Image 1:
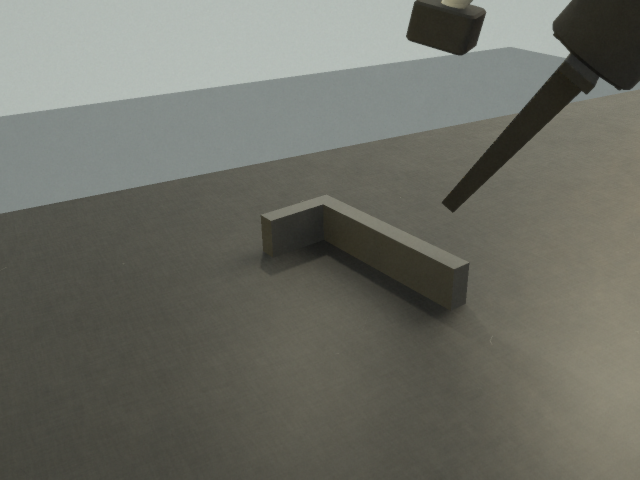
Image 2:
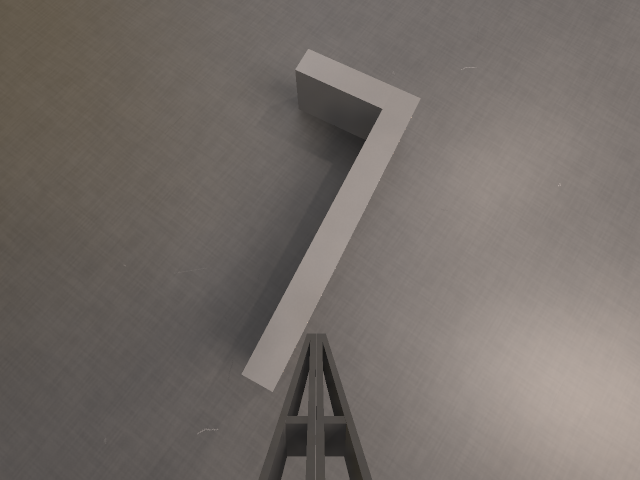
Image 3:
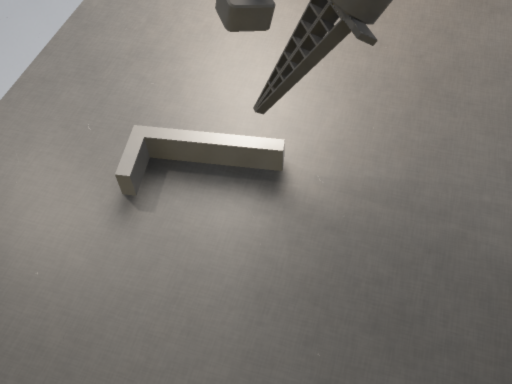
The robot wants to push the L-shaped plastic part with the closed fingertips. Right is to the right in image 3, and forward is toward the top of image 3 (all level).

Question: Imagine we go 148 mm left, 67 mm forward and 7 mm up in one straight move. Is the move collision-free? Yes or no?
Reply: Yes
